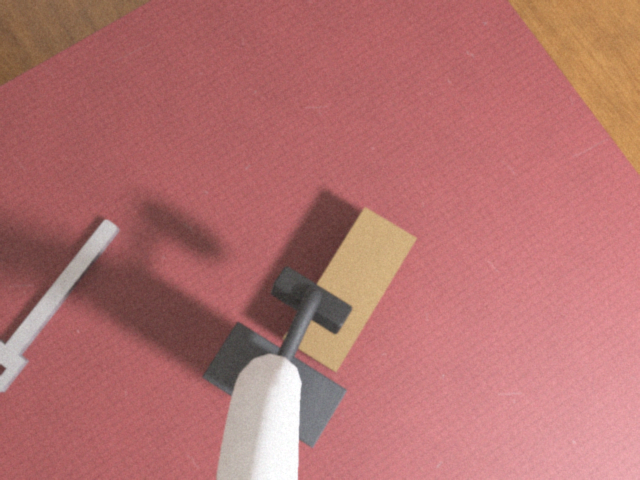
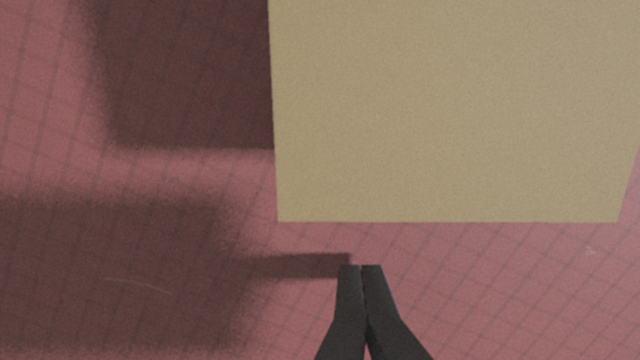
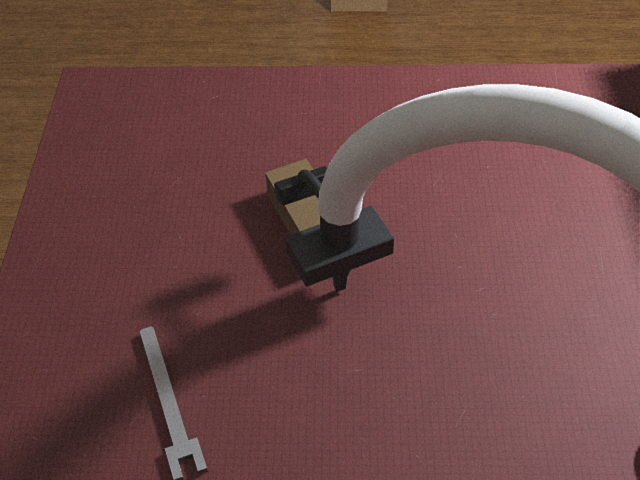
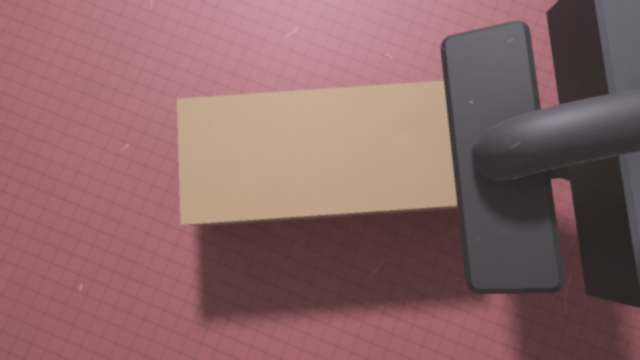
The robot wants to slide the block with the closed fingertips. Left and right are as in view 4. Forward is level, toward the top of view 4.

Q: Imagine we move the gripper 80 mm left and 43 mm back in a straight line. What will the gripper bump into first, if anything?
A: The block
